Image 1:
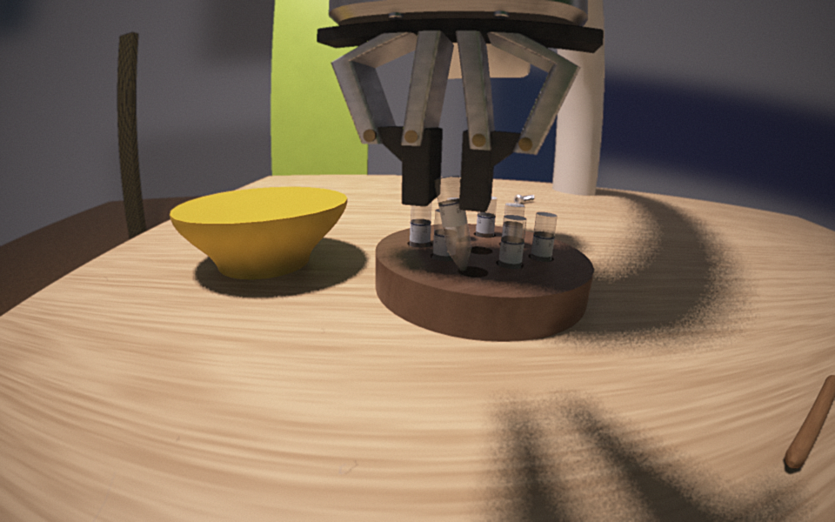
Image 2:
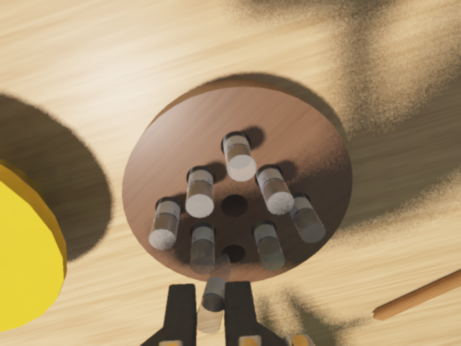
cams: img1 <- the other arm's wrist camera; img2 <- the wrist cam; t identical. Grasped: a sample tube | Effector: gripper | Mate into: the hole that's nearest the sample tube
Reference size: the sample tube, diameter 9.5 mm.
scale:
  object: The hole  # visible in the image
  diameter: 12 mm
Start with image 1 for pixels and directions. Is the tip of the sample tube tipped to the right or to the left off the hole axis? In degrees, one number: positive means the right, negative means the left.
14
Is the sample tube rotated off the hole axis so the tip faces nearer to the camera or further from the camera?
Nearer
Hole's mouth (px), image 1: (473, 271)
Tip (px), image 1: (463, 269)
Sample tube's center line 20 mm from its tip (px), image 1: (454, 219)
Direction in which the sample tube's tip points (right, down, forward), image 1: [0.20, 0.95, 0.25]
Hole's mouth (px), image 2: (233, 254)
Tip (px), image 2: (225, 255)
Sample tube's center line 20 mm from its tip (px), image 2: (216, 289)
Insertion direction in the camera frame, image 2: [-0.08, -0.46, 0.89]
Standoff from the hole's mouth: 0.4 mm
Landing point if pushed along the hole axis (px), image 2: (225, 254)
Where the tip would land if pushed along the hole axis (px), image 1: (463, 270)
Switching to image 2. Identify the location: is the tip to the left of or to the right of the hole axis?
Left
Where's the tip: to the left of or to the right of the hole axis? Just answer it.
Left
